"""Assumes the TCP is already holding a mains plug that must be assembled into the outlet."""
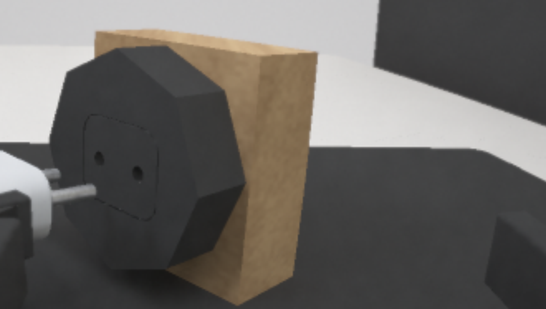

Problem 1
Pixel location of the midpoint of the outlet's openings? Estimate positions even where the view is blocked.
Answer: (117, 166)
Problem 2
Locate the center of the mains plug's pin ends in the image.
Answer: (74, 182)
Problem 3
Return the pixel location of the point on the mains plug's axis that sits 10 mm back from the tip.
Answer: (46, 187)
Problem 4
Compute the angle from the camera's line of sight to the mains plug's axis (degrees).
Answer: 58
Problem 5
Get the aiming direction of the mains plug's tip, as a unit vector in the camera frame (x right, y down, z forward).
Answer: [0.74, -0.11, 0.67]
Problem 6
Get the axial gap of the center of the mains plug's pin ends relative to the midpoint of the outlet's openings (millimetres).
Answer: 16.7
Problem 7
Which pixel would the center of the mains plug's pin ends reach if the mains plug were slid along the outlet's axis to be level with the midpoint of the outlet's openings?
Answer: (117, 172)
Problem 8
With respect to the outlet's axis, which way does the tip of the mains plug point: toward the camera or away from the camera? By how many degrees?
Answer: 1 degree toward
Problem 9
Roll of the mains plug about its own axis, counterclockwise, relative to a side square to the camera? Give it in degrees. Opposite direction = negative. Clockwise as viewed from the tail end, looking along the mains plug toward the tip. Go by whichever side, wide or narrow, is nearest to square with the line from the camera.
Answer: -21
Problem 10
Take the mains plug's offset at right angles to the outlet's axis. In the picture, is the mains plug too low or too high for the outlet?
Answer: It's too low in the picture.
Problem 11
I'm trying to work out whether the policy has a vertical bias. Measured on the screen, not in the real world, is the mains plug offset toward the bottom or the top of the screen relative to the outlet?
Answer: Bottom
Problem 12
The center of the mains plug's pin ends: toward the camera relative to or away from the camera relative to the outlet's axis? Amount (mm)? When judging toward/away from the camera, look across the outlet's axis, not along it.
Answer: 0.7 mm away
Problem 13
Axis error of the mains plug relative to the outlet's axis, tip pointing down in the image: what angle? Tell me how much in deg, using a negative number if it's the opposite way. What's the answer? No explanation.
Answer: +2
